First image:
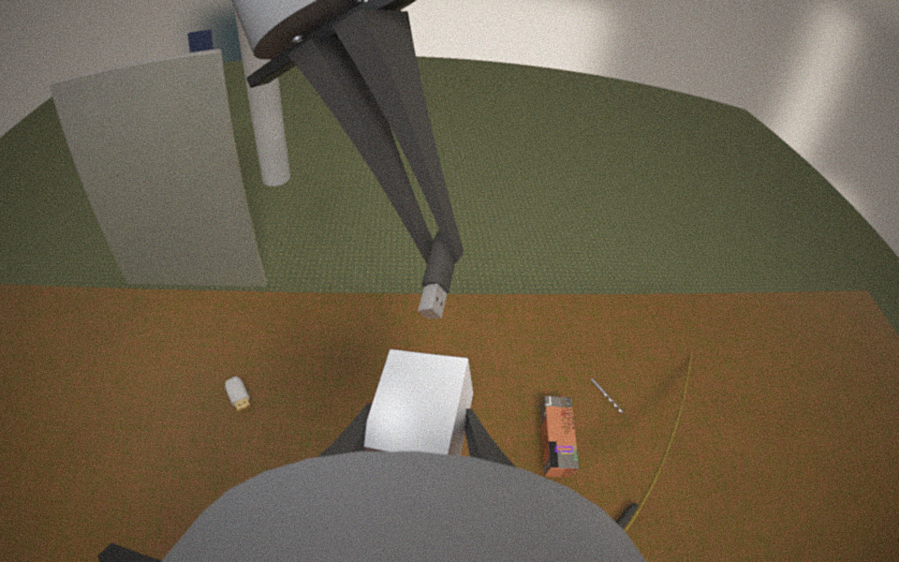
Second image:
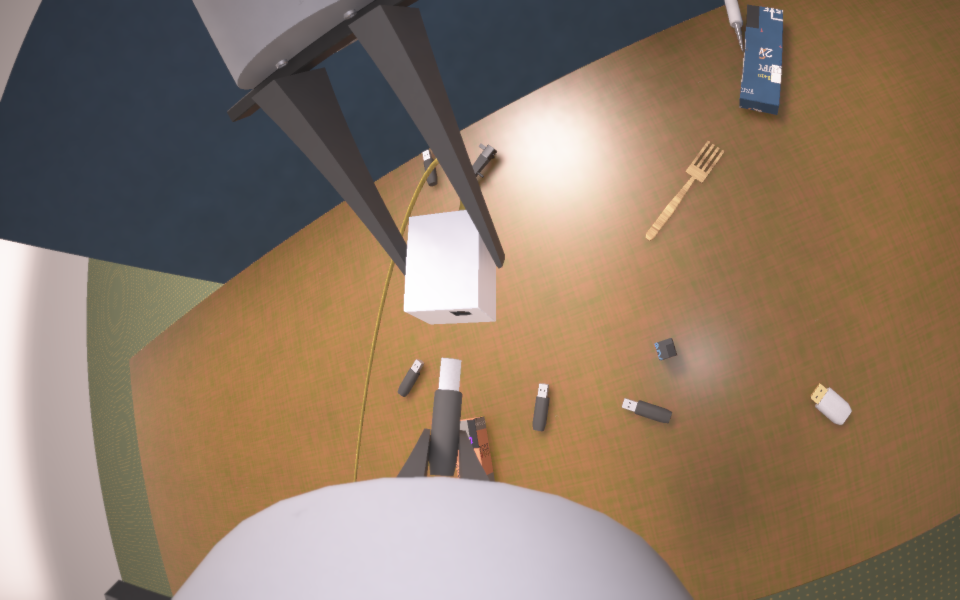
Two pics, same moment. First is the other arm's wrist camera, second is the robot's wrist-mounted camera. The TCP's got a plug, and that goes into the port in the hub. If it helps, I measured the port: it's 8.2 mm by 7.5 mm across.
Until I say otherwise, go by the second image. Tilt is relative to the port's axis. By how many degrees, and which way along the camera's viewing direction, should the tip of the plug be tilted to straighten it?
8° toward the camera
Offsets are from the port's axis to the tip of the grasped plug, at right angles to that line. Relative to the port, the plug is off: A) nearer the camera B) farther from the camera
A
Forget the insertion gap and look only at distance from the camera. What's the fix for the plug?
Move it away from the camera.
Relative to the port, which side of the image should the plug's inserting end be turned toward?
Left
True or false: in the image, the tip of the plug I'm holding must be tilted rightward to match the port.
False
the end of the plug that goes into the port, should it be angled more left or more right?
left
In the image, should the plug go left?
No
